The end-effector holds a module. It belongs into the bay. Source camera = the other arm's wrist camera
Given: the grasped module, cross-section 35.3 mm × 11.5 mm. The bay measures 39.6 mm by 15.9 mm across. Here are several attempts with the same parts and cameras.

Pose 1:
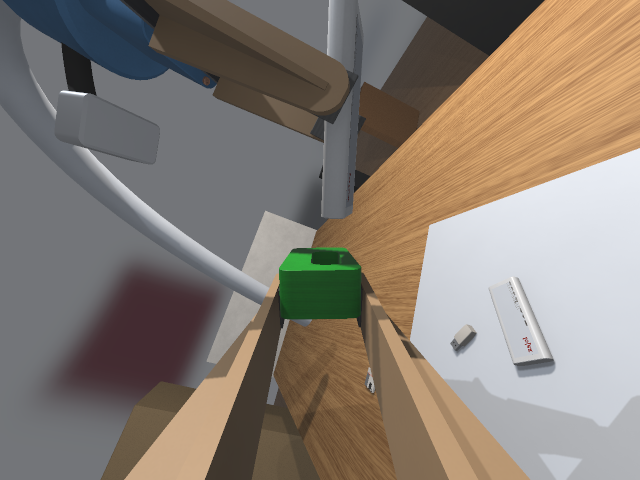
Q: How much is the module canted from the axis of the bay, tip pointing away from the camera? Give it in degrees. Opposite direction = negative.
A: +6
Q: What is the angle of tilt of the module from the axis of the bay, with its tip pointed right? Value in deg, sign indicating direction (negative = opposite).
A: -3
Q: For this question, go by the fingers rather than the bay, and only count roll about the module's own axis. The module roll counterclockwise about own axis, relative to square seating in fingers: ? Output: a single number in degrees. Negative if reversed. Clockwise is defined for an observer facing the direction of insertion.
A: 0
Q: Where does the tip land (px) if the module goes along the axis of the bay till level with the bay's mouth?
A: (338, 257)
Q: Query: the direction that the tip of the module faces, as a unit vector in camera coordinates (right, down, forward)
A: [-0.04, 0.98, 0.21]

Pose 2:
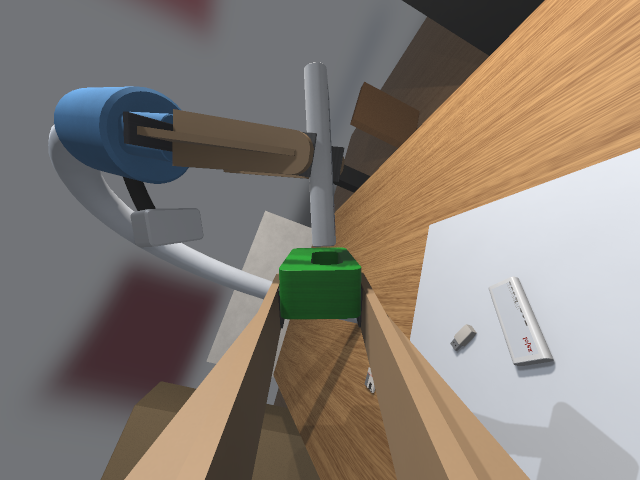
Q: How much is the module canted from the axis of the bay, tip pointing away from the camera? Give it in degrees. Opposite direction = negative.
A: -5
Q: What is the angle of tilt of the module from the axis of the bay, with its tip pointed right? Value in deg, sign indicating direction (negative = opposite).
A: +2
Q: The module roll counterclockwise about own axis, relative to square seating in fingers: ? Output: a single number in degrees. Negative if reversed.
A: +22
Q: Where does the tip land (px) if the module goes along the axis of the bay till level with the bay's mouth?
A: (325, 255)
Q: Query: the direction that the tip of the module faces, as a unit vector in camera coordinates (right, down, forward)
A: [0.05, 1.00, 0.02]

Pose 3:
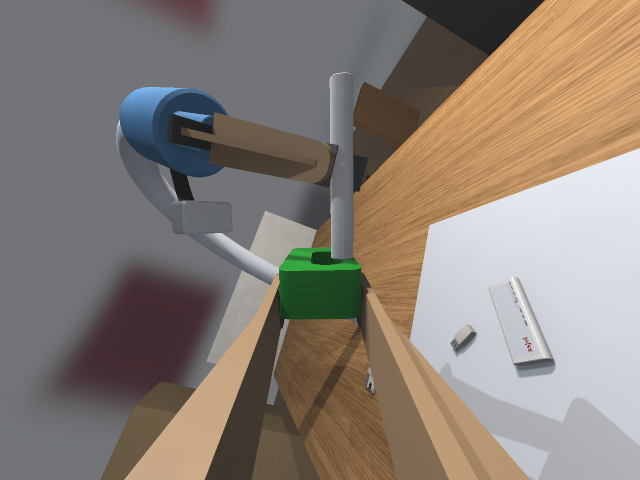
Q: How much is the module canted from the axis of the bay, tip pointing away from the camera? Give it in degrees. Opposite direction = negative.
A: 0
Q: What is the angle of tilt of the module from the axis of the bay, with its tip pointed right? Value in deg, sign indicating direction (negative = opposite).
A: 0
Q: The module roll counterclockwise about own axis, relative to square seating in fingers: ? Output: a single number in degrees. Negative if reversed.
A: +28
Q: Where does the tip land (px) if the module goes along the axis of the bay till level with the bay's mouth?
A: (343, 254)
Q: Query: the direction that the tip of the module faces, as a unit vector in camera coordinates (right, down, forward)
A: [0.01, 0.99, 0.11]

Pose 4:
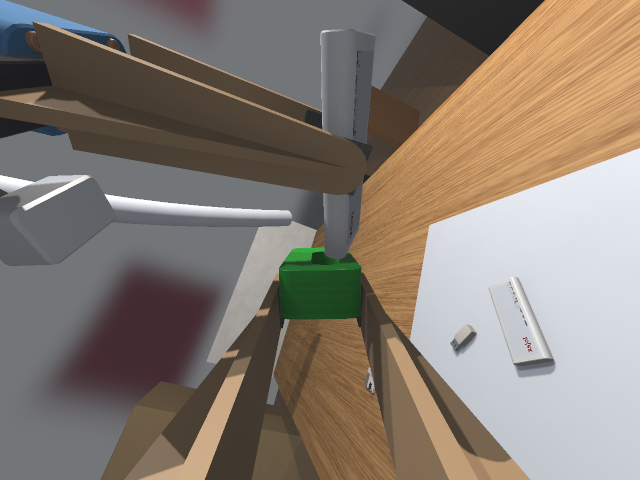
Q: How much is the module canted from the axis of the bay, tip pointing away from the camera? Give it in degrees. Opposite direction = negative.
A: +31
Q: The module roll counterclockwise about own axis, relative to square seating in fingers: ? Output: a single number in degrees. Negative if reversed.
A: -23
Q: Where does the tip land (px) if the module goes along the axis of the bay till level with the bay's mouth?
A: (343, 254)
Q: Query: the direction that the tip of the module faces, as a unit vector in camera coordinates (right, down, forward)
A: [0.03, 0.80, 0.60]

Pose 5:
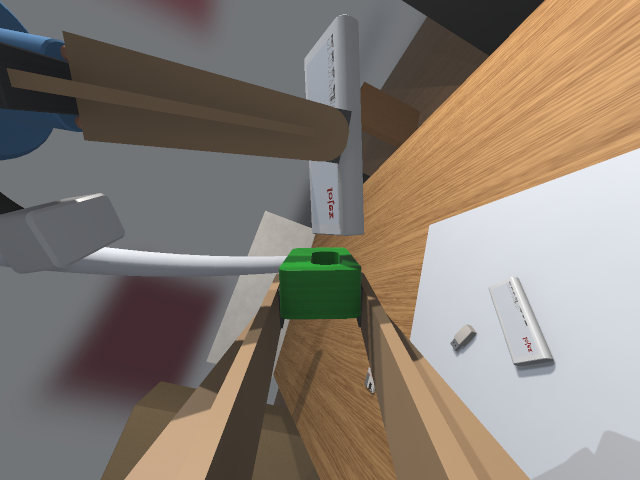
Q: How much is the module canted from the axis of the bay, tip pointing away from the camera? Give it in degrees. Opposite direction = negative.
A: -1
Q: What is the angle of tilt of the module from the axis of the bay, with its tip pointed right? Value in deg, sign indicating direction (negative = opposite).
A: +2
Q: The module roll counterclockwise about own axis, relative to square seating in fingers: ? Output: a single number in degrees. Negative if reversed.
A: +29
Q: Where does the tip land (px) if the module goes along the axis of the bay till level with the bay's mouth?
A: (336, 260)
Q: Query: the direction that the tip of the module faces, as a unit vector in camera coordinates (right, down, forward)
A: [0.04, 1.00, 0.09]

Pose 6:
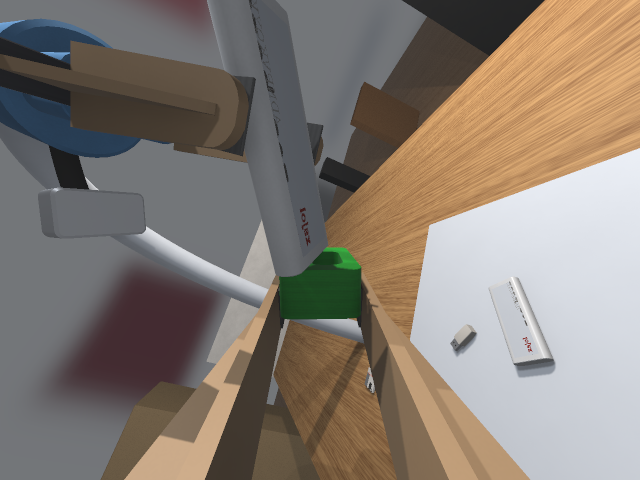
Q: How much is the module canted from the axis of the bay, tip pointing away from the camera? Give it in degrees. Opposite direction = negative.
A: +10
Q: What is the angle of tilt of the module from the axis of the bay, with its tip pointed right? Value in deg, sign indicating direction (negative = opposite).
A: +10
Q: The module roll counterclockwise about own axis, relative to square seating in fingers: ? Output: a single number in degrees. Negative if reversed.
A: +5
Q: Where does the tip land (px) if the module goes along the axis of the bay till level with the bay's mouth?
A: (305, 270)
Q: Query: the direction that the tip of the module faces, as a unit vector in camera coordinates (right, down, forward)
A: [0.18, 0.94, 0.28]

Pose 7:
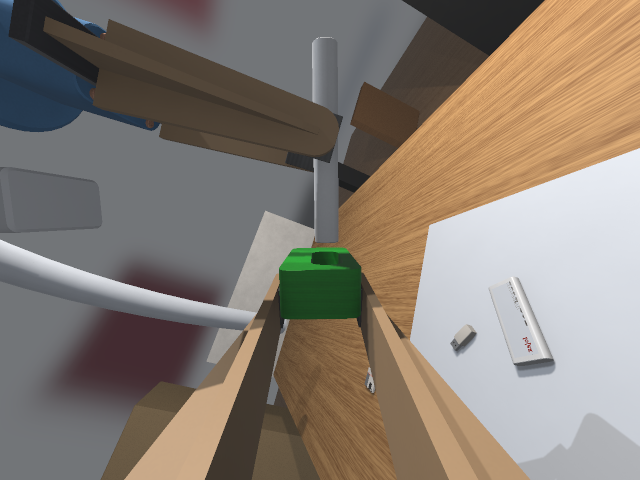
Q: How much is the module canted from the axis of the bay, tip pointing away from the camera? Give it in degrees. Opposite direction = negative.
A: 0
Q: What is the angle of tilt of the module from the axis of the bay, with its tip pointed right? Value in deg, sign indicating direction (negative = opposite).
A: 0
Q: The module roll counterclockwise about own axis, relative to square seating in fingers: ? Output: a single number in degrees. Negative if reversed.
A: 0
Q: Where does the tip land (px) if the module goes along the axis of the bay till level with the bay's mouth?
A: (325, 257)
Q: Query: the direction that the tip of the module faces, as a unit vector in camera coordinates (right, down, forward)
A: [0.01, 0.99, 0.11]

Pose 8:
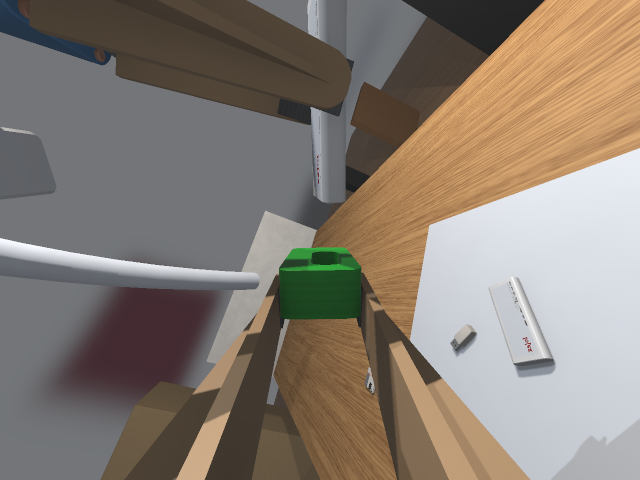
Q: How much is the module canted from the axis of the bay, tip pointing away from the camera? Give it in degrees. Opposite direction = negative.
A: +11
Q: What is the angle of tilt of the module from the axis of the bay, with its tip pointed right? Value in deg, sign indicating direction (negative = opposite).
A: 0
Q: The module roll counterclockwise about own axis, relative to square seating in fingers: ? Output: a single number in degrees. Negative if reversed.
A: 0
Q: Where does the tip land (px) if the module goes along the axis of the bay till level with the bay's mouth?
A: (328, 256)
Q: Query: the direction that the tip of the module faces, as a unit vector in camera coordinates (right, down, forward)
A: [0.02, 0.95, 0.30]
